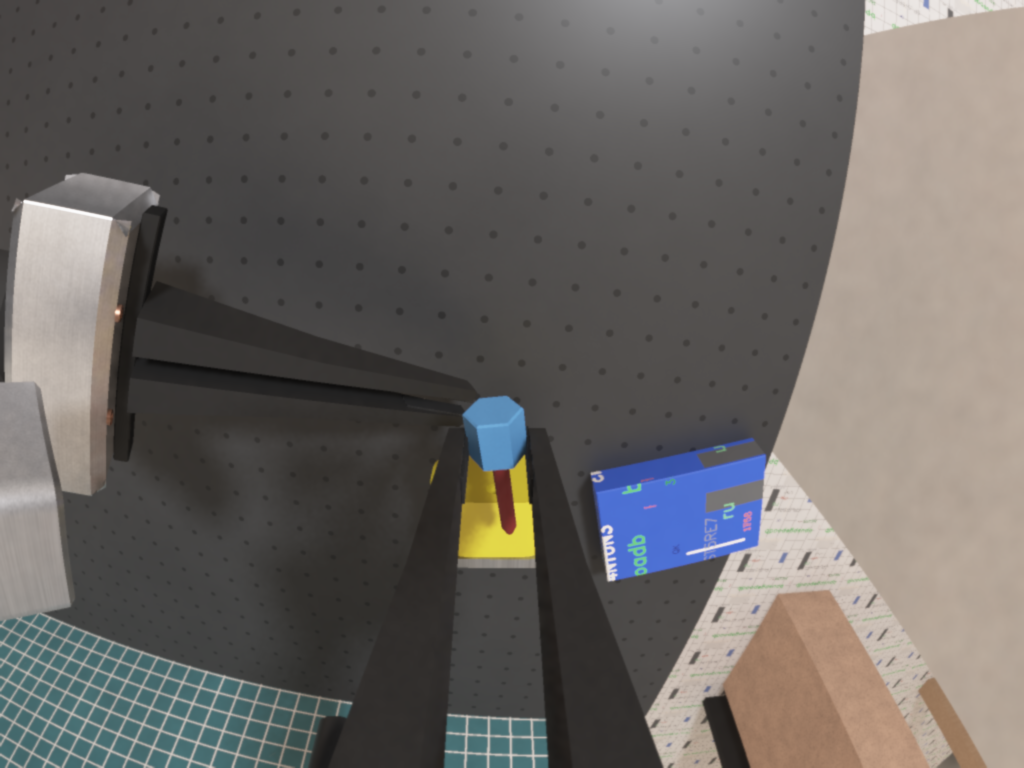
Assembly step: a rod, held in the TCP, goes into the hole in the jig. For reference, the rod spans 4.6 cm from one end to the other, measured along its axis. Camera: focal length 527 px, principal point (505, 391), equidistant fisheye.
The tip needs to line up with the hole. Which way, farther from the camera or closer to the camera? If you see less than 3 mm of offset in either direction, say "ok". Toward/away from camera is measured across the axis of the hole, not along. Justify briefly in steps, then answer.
Tip at (509, 532), hole at (494, 488)
Gap along the axis ≈ 1.8 mm
Pushed straight in, it lands at (509, 536)
Its miss has a component of 47.4 px closer to the camera
Scale that way ≈ 1.82 px/mm
Offset = 47.4 / 1.82 = 26.0 mm
=> Farther

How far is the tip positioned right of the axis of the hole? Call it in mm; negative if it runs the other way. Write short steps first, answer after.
Tip at (509, 532), hole at (494, 488)
Gap along the axis ≈ 1.8 mm
Pushed straight in, it lands at (509, 536)
Its miss has a component of 15.5 px right
Scale that way ≈ 3.01 px/mm
Offset = 15.5 / 3.01 = 5.1 mm
=> 5.1

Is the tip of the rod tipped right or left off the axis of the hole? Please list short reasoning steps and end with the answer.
Tip at (509, 532)
30 mm back along its center line: (499, 457)
If it were straight, that would be at (511, 449)
The difference has a component of 12.5 px left
At about 3.6 px/mm, that's 12.5 / 3.6 = 3.5 mm
Its tail end leans asin(3.5 / 30) = 7° that way, so its tip points right
=> Right

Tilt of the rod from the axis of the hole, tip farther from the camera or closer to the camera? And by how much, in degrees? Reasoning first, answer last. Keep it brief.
Tip at (509, 532)
30 mm back along its center line: (499, 457)
If it were straight, that would be at (511, 449)
The difference has a component of 6.5 px closer to the camera
At about 1.87 px/mm, that's 6.5 / 1.87 = 3.5 mm
Its tail end leans asin(3.5 / 30) = 7° that way, so its tip points farther from the camera
=> Farther, 7 degrees
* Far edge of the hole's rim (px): (494, 483)
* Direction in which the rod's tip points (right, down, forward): [0.10, 0.85, 0.52]
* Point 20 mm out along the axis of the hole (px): (494, 439)
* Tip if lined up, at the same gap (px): (494, 484)
